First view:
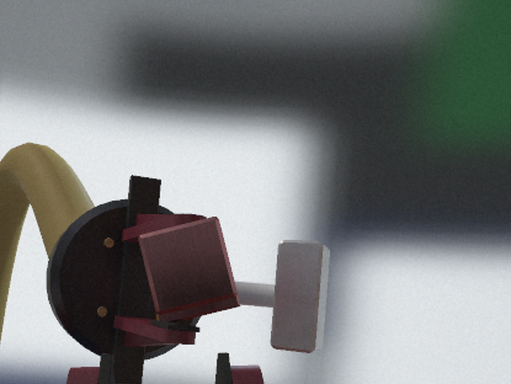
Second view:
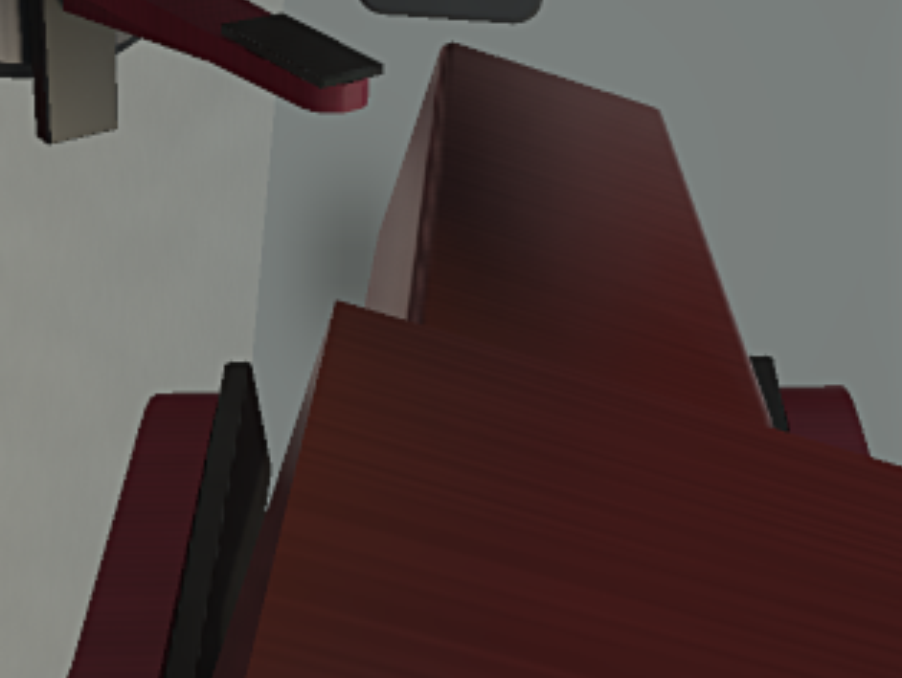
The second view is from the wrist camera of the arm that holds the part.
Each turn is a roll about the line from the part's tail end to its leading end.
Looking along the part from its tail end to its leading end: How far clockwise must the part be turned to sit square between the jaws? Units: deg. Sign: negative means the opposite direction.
-19

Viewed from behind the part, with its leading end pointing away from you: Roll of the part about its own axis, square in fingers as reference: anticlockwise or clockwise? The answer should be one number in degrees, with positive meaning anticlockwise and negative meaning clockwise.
-19
